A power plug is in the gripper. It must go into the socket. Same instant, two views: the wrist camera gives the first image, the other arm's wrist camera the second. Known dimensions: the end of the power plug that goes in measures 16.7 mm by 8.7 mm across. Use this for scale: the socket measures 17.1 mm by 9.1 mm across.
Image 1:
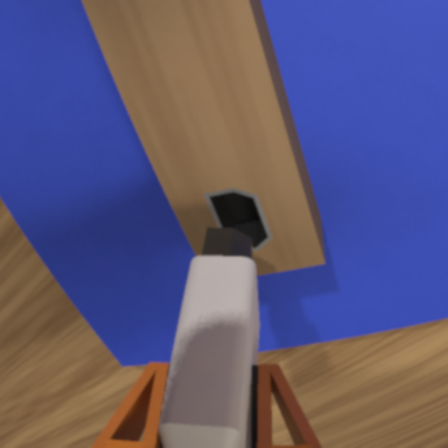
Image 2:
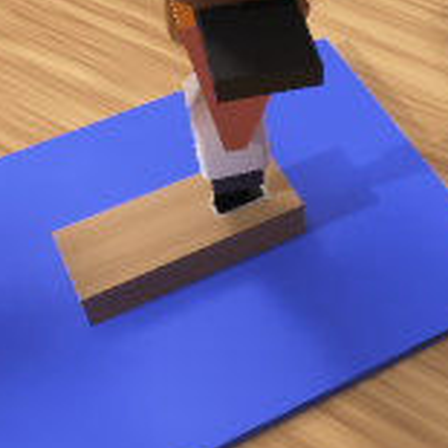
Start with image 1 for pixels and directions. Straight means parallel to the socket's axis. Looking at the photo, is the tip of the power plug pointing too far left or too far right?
It's pointing too far right.
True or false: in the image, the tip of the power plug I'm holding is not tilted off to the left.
True
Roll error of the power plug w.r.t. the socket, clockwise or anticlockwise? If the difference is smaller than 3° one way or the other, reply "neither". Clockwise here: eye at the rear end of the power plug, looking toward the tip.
clockwise
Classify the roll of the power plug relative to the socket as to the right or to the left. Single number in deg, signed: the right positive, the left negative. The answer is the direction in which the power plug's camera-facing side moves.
13.7
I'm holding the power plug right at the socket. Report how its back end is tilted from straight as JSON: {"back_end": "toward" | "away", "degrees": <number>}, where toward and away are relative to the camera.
{"back_end": "toward", "degrees": 1.9}
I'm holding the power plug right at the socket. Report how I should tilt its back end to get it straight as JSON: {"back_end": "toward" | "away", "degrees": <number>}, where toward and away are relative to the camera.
{"back_end": "away", "degrees": 1.9}
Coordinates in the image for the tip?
(232, 257)
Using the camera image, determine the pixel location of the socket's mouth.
(241, 221)
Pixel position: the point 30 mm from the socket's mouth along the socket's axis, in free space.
(234, 333)
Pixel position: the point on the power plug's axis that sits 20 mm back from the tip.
(221, 334)
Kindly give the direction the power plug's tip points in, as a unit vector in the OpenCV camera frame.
[-0.01, -0.52, 0.85]
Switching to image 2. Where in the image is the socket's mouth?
(237, 196)
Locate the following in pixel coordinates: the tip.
(237, 179)
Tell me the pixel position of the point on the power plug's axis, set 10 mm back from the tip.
(234, 160)
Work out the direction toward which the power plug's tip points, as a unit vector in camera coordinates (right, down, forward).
[0.03, 0.61, 0.79]
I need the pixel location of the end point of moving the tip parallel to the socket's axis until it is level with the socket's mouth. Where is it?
(239, 199)
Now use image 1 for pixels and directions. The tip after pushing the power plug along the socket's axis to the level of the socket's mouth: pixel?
(234, 223)
